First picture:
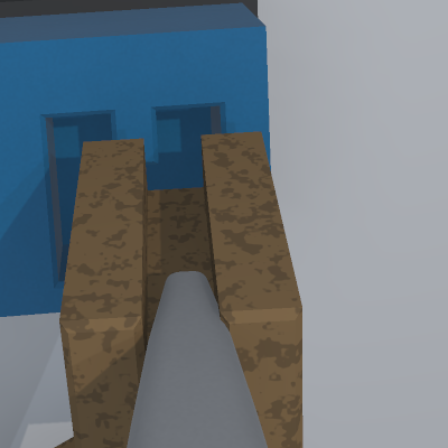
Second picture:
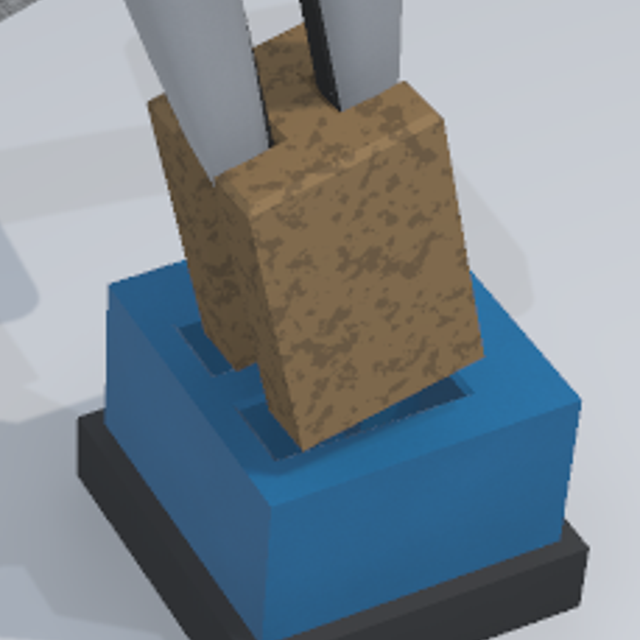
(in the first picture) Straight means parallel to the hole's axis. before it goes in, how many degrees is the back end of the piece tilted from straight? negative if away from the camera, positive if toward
-11°

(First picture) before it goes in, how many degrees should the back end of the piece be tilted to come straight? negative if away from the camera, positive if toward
+11°

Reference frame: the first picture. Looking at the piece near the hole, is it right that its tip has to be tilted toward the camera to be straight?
No

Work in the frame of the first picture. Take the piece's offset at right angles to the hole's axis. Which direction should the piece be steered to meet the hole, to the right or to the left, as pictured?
It should be steered to the left.

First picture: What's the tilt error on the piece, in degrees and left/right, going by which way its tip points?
4° right
